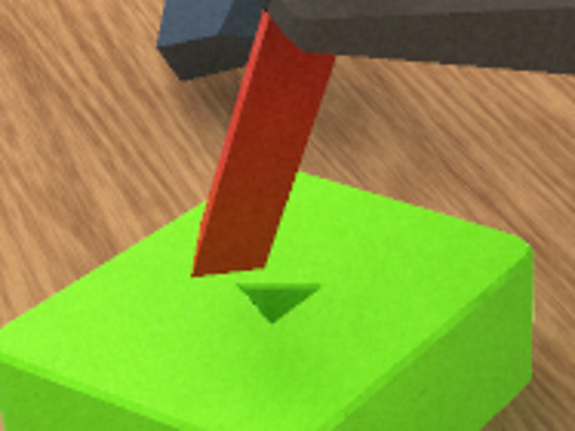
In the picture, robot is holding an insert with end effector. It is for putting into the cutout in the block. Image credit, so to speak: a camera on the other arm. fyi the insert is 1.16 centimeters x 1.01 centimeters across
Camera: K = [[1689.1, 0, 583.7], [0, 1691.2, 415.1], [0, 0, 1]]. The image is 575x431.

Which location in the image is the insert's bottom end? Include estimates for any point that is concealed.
[218, 257]
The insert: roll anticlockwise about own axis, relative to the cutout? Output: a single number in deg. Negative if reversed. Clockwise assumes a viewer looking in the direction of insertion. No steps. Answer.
-26.2
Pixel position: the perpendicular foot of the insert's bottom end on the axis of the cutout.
[272, 239]
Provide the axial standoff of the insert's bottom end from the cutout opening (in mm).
9.7 mm
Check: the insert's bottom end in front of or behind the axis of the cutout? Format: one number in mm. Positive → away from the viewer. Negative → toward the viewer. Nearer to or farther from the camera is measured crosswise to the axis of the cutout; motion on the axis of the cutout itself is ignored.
-3.8
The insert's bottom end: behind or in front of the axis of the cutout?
In front
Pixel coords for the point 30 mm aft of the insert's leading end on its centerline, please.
[270, 91]
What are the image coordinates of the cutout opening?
[277, 297]
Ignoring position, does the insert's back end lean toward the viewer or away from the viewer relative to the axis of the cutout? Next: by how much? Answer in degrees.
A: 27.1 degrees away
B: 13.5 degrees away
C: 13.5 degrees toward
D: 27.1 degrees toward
C
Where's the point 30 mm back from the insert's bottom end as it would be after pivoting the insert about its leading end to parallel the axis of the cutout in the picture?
[197, 60]
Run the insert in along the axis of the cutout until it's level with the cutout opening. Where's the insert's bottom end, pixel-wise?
[224, 314]
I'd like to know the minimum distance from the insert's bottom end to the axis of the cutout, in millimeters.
8.7 mm
